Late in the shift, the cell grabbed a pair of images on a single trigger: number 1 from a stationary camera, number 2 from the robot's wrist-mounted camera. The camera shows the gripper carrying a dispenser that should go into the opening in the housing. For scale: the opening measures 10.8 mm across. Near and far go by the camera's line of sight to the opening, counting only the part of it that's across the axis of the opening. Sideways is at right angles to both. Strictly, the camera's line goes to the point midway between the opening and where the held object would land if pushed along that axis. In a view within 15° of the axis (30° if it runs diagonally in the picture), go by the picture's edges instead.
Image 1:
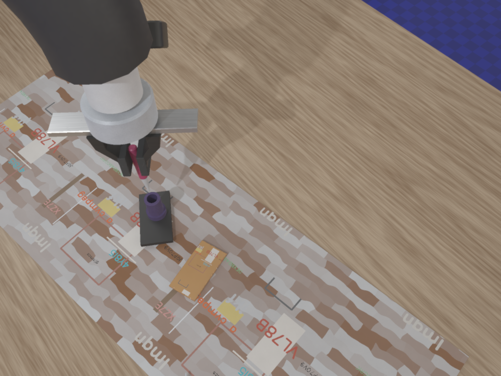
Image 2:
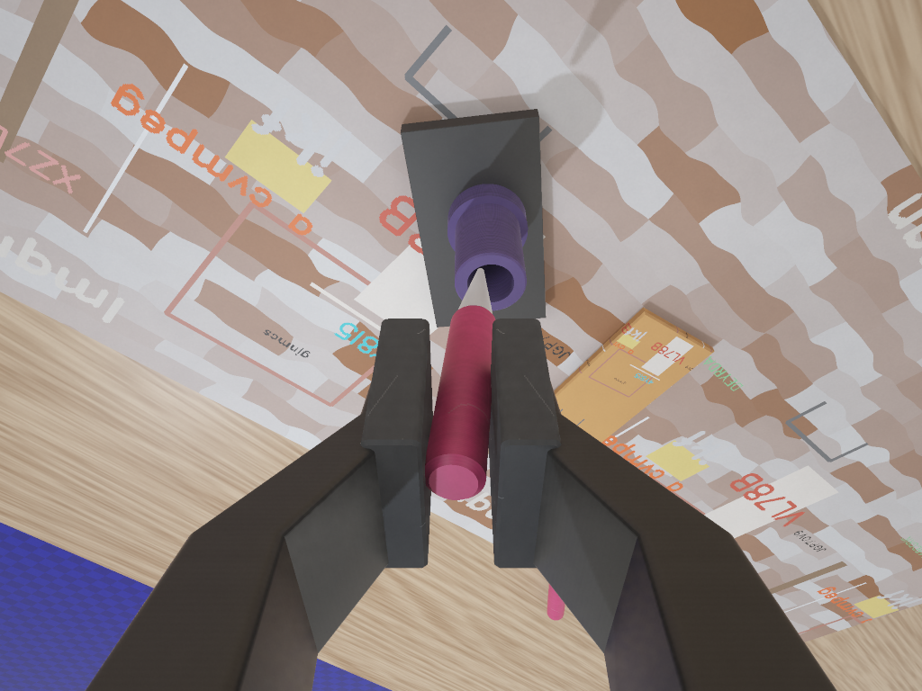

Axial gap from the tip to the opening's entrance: 4.3 mm
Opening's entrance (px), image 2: (490,283)
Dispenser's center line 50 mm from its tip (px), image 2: (461,422)
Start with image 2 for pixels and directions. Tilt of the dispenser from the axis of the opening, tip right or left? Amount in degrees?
Right, 4.2 degrees
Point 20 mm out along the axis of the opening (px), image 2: (494,342)
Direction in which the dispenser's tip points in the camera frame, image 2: [0.08, -0.55, 0.83]
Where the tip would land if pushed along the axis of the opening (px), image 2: (480,260)
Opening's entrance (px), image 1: (151,198)
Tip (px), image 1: (149,190)
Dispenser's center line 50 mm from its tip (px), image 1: (135,156)
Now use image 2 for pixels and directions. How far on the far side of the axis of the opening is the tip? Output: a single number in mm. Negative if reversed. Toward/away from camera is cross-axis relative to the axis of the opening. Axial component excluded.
-6.7
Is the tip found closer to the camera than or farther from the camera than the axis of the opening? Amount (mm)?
Closer, 6.7 mm
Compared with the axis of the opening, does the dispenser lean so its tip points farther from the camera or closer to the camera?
Farther
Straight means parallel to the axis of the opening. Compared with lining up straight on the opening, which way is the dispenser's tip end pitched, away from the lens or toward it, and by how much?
Away from the lens, 8.5°
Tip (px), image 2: (480,271)
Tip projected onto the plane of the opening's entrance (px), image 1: (149,193)
